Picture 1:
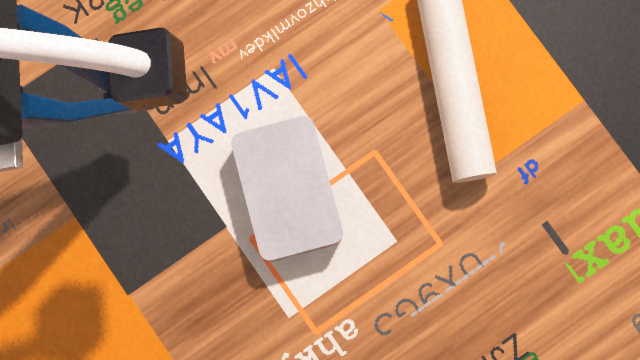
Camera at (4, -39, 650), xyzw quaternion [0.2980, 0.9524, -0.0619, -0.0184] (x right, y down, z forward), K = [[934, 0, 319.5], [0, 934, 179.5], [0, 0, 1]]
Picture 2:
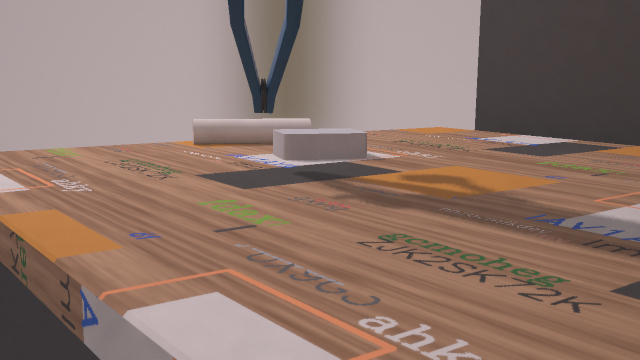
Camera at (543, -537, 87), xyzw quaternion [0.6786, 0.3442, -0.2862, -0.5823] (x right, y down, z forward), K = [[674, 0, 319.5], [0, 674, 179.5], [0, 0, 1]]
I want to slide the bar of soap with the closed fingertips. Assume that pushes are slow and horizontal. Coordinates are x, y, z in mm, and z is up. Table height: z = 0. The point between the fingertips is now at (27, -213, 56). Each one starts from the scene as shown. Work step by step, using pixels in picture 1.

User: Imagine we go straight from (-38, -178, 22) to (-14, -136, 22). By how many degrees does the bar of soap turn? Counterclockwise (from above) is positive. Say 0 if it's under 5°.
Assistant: Center of mass: (287, 189)
Path: (255, 97) to (261, 167)
Looking along the push, its line passes 16 mm right of the center of mass.
Pushing on the right turns it counterclockwise.
Answer: 9

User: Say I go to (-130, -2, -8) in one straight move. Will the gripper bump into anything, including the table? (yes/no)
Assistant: Path of the gripper's tip: (139, 99) to (507, 235)
Height above the table: 56 mm to -8 mm
After 105 mm, a finger hits the bar of soap at (273, 146).
Answer: yes

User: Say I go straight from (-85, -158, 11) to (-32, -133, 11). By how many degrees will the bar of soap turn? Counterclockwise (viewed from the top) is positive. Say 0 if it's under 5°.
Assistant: Center of mass: (287, 189)
Path: (328, 86) to (286, 158)
Looking along the push, its line passes 12 mm right of the center of mass.
Pushing on the right turns it counterclockwise.
Answer: 18

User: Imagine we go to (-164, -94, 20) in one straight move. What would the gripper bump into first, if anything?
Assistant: Path of the gripper's tip: (139, 99) to (476, 93)
Height above the table: 56 mm to 20 mm
After 201 mm, a finger hits the rod at (447, 80).
Answer: The rod

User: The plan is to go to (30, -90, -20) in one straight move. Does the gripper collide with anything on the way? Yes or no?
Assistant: Path of the gripper's tip: (139, 99) to (250, 263)
Height above the table: 56 mm to -20 mm
After 98 mm, a finger hits the table at (203, 206).
Answer: Yes
